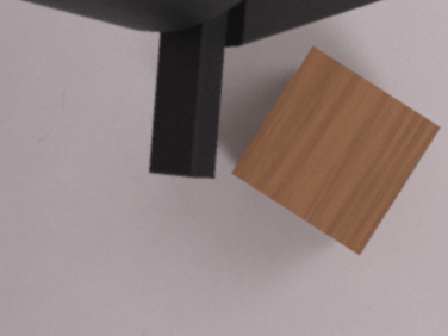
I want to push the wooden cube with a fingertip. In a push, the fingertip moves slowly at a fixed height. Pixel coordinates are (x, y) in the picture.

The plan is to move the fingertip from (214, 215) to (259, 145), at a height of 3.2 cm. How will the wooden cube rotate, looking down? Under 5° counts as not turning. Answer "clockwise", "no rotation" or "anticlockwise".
clockwise
